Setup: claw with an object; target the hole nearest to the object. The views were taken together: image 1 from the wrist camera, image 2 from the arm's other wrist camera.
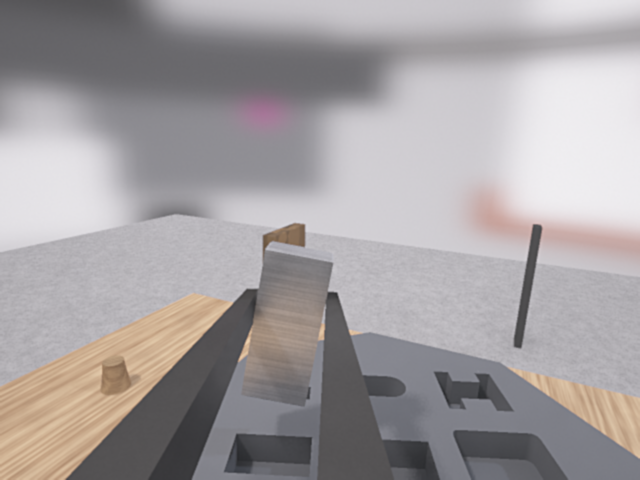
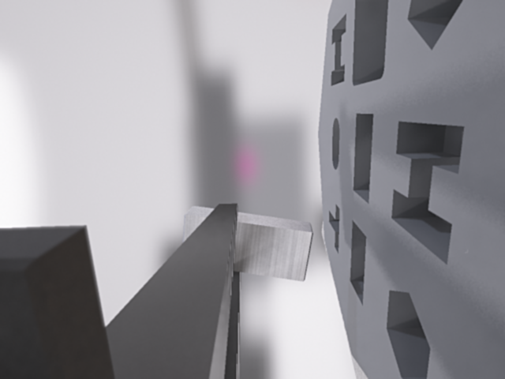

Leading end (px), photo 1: (274, 392)
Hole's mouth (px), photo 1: (270, 453)
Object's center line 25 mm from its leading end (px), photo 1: (285, 335)
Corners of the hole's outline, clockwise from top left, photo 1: (236, 433), (312, 437), (309, 477), (223, 472)
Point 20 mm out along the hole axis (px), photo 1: (270, 409)
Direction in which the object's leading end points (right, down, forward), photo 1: [-0.18, 0.97, 0.18]
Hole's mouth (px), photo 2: (357, 261)
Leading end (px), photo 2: (308, 251)
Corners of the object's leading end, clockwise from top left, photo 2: (311, 224), (313, 233), (305, 279), (303, 267)
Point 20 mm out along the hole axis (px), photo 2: (312, 262)
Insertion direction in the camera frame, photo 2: [1.00, -0.03, -0.04]
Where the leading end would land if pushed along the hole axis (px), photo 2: (351, 250)
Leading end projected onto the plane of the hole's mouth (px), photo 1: (274, 435)

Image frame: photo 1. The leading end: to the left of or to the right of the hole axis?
Right

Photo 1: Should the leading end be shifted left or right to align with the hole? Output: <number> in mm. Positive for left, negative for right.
2

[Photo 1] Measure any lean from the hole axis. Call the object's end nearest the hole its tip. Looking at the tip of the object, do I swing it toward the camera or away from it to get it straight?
Away

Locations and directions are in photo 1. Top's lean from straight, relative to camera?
2.5° away from the camera.

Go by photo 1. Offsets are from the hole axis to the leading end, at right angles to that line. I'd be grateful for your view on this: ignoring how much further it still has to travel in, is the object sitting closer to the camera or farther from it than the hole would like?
farther

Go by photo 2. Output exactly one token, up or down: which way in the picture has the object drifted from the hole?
up

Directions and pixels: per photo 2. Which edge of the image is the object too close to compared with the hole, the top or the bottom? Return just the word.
top

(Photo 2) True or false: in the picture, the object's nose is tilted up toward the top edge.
False

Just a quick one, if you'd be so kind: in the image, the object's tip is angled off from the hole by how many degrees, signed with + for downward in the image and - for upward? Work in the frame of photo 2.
+9.6°
